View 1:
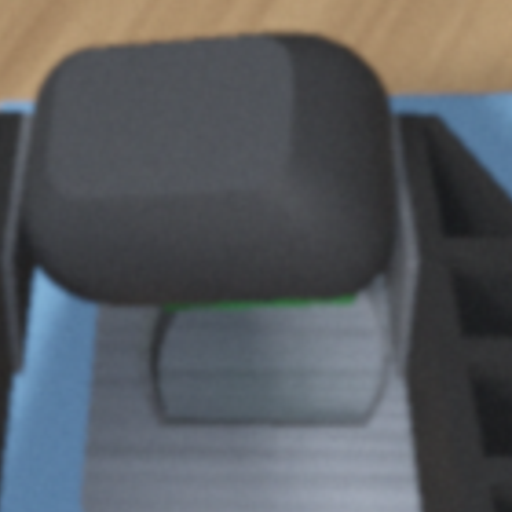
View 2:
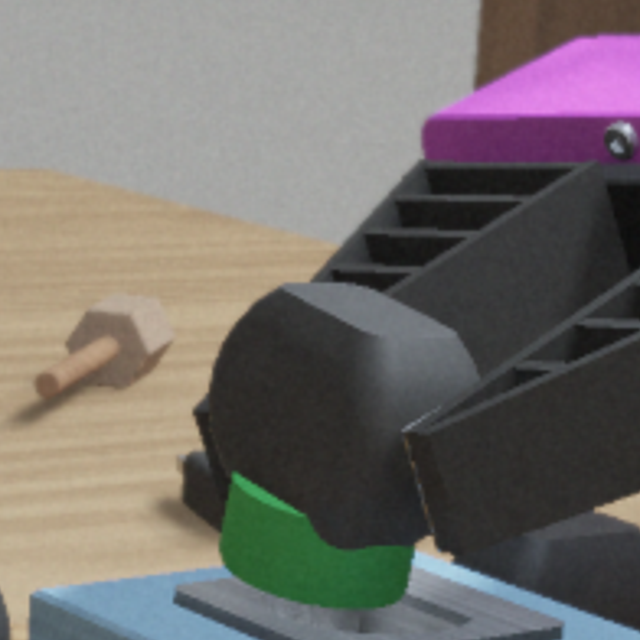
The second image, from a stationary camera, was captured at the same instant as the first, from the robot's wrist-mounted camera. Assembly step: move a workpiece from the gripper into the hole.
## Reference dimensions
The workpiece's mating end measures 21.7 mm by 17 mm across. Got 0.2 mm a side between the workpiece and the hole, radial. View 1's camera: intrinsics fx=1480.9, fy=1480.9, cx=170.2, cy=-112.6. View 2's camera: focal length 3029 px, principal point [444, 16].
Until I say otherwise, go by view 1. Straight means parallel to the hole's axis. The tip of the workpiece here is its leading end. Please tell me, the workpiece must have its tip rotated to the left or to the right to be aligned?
To the left.
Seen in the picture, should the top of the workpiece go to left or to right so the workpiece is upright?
right
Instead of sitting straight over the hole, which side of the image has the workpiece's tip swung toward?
Right
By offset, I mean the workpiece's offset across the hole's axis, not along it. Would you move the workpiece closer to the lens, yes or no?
Yes
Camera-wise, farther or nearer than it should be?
Farther
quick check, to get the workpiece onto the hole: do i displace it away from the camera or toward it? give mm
toward the camera, 8 mm
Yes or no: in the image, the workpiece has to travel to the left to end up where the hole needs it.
Yes
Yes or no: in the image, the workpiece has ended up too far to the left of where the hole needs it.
No
